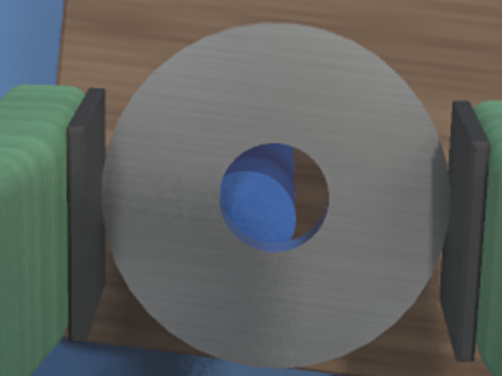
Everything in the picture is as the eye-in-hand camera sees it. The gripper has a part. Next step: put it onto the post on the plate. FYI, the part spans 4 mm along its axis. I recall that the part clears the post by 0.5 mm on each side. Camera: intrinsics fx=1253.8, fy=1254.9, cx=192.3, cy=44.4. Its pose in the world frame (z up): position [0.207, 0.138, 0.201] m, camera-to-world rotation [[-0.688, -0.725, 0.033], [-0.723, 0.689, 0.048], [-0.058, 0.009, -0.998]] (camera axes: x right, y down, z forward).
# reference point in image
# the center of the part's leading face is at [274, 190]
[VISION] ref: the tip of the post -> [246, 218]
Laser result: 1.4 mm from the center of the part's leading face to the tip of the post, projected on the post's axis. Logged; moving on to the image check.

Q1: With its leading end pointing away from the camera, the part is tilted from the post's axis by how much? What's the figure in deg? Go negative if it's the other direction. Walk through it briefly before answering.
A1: If it were straight, the part would be seen about 15° from end-on
It's seen about 11° from end-on
Its tail end leans 15 - 11 = 4° closer to the camera, so its leading end points farther from the camera
Answer: 4

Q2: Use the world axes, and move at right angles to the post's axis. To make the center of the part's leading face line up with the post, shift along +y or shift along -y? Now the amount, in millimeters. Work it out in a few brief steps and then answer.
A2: Move right ≈ -2.9 mm, along [-0.74, -0.67, 0.01]
Move farther from the camera ≈ 4.0 mm, along [-0.67, 0.73, -0.13]
y: -2.9 × -0.67 + 4.0 × 0.73 = 4.9 mm
Answer: 4.9 mm +y

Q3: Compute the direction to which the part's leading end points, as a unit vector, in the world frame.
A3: [0.03, -0.05, -1.00]

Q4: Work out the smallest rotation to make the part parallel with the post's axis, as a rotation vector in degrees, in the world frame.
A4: [-3, -3, 0]

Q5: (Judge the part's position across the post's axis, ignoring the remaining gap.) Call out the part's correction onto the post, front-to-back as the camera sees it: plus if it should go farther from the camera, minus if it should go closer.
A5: +4.0 mm

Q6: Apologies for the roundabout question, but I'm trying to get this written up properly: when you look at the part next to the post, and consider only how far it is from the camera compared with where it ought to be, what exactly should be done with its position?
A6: Move it farther from the camera

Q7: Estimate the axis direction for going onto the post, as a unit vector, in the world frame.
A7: [0.08, -0.10, -0.99]
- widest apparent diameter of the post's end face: 97 px
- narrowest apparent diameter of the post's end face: 93 px
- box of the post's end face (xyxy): [198, 171, 295, 265]
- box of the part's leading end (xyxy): [107, 21, 444, 355]
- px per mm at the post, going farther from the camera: 8.4
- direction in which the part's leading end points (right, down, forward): [0.07, -0.07, 0.99]
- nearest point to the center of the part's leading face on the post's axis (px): [246, 222]
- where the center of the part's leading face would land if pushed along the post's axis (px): [274, 187]
